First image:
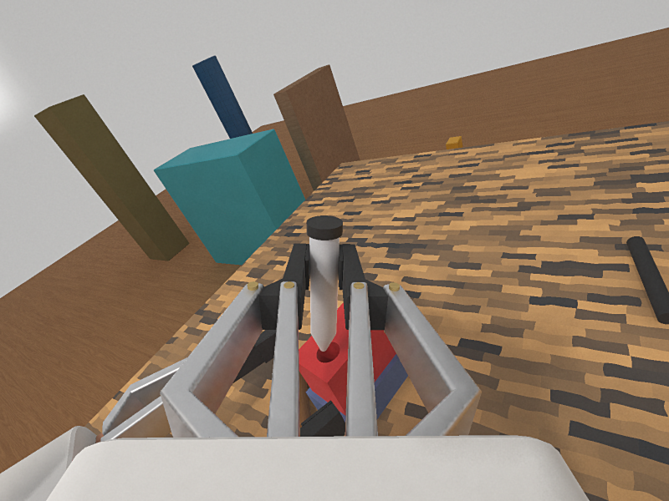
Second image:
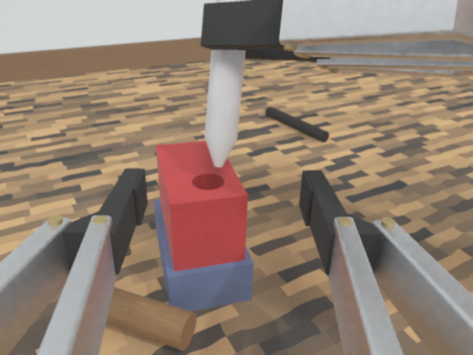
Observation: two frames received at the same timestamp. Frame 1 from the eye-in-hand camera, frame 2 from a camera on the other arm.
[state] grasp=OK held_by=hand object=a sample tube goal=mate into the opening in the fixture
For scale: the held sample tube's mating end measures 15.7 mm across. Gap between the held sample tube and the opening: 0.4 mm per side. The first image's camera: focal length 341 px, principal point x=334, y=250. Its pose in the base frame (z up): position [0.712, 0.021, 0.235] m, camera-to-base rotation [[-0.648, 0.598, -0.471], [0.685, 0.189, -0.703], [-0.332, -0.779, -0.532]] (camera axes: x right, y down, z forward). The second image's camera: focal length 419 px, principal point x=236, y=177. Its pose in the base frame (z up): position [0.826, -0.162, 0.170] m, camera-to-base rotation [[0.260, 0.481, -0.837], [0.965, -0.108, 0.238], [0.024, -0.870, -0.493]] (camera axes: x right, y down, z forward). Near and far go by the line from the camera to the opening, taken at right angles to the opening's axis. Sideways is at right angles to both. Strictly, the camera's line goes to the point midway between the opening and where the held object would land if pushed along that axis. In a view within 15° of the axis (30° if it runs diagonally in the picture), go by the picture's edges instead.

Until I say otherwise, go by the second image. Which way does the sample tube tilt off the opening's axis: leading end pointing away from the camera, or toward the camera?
Toward
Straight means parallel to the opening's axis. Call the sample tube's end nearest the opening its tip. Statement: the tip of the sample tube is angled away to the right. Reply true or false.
false
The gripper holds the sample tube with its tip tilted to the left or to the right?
The tip is tilted to the left.
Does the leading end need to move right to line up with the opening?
No
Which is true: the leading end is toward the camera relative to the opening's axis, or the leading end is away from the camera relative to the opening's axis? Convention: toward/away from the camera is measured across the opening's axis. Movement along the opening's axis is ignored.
Toward
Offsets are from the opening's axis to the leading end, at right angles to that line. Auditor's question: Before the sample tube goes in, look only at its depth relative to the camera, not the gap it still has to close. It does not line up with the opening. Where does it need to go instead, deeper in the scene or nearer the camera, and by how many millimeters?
Deeper in the scene, 2.6 mm
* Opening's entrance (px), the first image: x=328, y=352
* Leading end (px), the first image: x=323, y=349
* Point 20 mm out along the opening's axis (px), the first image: x=317, y=332
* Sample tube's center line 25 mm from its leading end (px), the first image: x=323, y=317
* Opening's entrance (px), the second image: x=208, y=181
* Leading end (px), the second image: x=218, y=166
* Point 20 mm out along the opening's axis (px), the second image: x=207, y=145
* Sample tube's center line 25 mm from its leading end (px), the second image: x=222, y=114
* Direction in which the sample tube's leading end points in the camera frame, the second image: [-0.09, 0.99, 0.14]
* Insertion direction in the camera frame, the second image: [-0.02, 0.87, 0.49]
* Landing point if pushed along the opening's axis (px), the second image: x=218, y=184
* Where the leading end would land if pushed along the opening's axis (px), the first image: x=328, y=358
